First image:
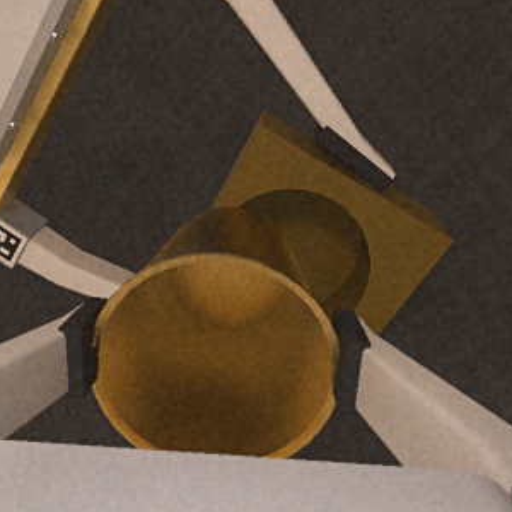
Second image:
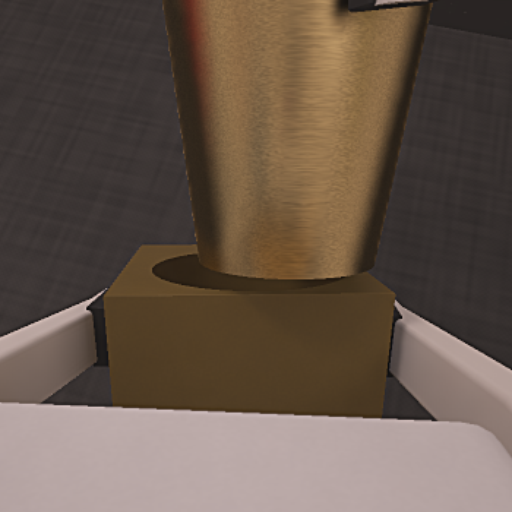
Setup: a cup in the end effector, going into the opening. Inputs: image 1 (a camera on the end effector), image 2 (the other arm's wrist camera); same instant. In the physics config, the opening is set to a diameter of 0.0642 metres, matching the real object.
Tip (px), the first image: (229, 271)
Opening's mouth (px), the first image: (286, 271)
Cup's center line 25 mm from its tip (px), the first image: (225, 298)
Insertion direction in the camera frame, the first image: [0.09, -0.54, 0.83]
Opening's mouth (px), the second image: (249, 267)
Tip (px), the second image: (285, 260)
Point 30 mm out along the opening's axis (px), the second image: (250, 171)
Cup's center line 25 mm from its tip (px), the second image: (289, 169)
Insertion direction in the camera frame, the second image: [0.00, 0.94, 0.35]
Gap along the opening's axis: 6.4 mm
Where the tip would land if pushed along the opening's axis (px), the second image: (284, 281)
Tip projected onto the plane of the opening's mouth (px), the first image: (230, 265)
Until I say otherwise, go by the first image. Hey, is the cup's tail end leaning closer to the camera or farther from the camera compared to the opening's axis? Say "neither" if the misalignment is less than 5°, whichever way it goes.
neither
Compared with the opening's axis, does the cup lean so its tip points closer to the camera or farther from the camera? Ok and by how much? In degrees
0°
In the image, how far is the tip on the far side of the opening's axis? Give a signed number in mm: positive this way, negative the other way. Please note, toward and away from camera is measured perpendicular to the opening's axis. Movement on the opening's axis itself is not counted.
-1.6
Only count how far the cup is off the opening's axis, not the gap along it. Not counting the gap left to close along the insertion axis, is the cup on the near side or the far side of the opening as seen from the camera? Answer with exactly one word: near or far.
near
